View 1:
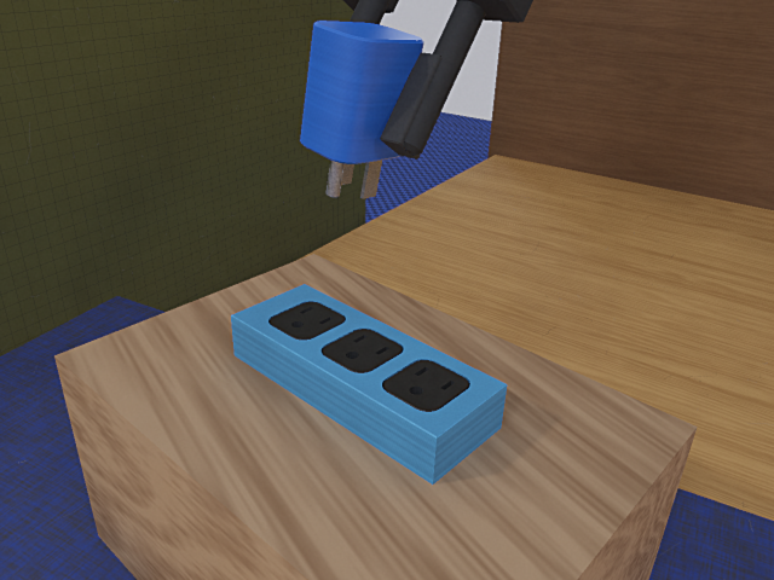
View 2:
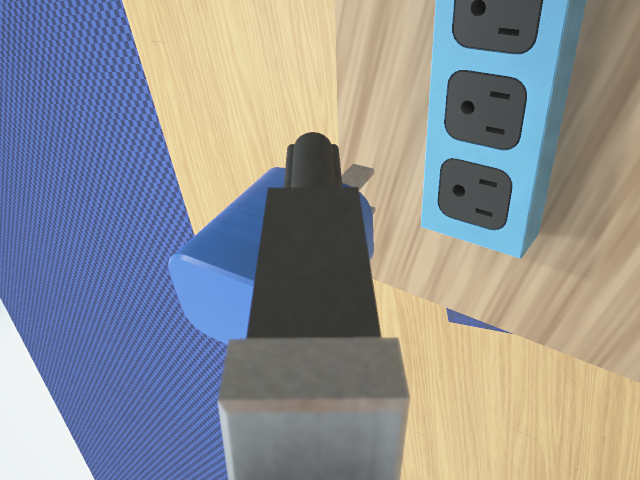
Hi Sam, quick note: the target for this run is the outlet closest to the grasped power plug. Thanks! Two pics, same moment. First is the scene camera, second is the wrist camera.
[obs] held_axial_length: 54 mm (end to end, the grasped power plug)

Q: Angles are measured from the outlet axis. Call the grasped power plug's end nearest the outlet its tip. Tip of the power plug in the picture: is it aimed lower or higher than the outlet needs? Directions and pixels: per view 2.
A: higher
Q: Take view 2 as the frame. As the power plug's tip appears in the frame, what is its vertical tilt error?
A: Tip tilted up
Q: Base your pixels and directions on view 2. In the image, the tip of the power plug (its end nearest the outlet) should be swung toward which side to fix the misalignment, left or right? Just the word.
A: right
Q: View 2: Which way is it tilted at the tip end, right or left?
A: left
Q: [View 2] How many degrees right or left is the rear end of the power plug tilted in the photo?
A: 5° right.
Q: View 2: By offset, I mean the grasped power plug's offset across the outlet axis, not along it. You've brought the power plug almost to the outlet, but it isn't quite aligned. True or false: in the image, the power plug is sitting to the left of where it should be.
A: True
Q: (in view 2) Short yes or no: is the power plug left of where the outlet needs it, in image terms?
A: Yes
